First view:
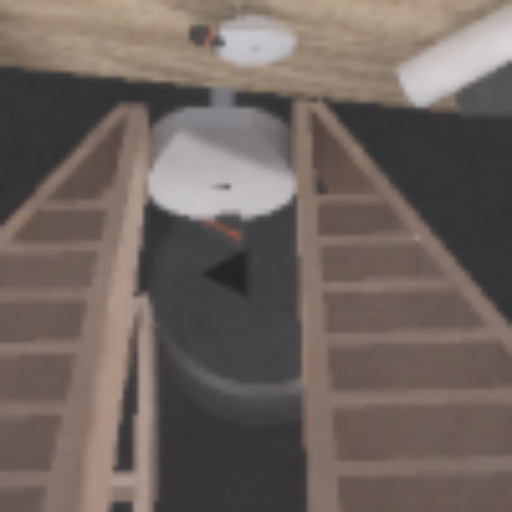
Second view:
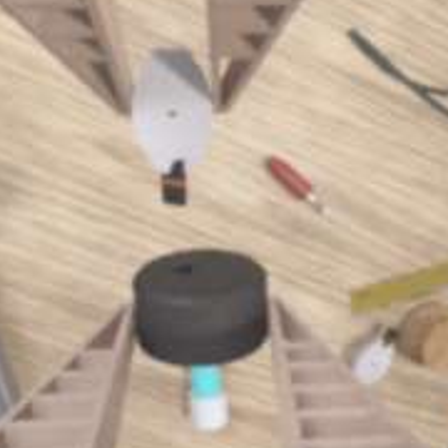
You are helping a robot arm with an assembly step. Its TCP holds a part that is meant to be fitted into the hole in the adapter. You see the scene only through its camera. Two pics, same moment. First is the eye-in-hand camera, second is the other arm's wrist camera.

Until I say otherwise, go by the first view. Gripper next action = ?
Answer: It's lined up and straight, so push it straight in.

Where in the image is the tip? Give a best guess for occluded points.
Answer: (228, 230)

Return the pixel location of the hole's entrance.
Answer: (232, 272)

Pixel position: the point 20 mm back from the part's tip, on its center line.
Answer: (221, 166)

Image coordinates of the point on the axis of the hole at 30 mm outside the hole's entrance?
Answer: (224, 186)

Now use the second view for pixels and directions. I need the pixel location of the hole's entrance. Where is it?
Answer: (182, 269)

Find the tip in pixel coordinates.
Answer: (178, 203)

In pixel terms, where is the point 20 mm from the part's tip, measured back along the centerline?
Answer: (173, 113)

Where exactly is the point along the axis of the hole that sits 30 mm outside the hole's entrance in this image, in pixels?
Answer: (175, 141)

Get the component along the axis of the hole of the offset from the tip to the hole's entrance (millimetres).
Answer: 15.9

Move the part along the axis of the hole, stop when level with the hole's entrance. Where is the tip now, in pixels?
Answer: (182, 269)

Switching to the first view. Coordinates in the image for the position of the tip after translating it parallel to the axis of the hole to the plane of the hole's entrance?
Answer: (232, 272)
